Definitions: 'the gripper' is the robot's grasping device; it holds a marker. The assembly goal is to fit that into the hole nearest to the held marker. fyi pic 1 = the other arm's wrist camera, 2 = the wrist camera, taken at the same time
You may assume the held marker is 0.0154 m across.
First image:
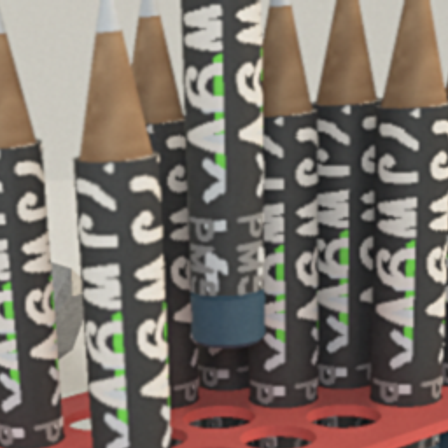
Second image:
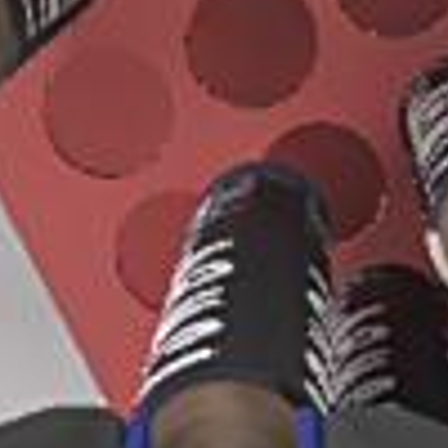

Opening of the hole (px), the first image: [219, 417]
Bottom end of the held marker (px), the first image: [228, 339]
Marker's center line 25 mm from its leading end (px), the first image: [225, 222]
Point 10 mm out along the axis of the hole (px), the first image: [217, 374]
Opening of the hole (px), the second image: [320, 187]
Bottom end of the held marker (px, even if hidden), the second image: [262, 227]
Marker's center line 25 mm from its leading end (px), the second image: [254, 277]
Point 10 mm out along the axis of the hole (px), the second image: [320, 203]
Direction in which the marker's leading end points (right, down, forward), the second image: [0.03, -0.31, 0.95]
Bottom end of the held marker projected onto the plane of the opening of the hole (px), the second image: [266, 194]
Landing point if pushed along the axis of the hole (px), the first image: [230, 425]

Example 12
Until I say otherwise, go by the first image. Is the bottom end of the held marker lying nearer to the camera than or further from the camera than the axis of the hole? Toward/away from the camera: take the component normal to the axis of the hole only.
Nearer

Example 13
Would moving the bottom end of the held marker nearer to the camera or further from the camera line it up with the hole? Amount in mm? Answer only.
Further, 6.1 mm

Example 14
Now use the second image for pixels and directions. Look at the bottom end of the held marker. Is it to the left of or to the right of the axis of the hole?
Left

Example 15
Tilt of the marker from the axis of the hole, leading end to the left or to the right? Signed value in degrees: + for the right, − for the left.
0
